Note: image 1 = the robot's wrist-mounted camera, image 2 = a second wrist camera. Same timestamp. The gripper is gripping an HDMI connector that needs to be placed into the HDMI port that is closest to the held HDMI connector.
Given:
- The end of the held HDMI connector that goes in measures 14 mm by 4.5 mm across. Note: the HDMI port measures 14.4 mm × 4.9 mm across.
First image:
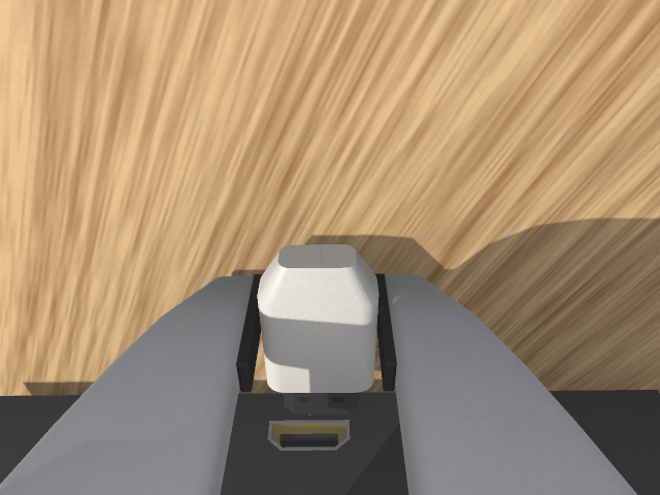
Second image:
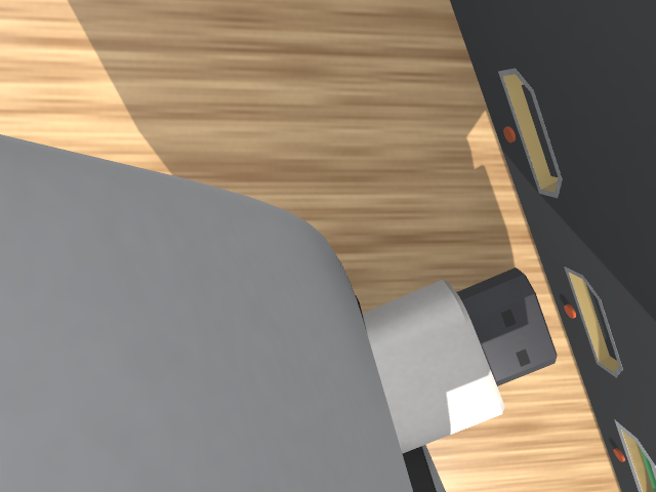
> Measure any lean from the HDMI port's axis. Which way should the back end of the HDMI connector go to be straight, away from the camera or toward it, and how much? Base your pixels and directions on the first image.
Toward the camera, 6.6 degrees.
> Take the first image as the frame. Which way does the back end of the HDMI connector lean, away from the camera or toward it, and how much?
Away from the camera, 6.6 degrees.
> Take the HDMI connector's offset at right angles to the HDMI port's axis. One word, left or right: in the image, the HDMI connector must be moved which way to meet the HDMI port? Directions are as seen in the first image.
left
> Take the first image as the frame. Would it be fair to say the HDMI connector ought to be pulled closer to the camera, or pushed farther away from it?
pulled
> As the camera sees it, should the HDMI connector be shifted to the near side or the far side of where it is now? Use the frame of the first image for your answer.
the near side
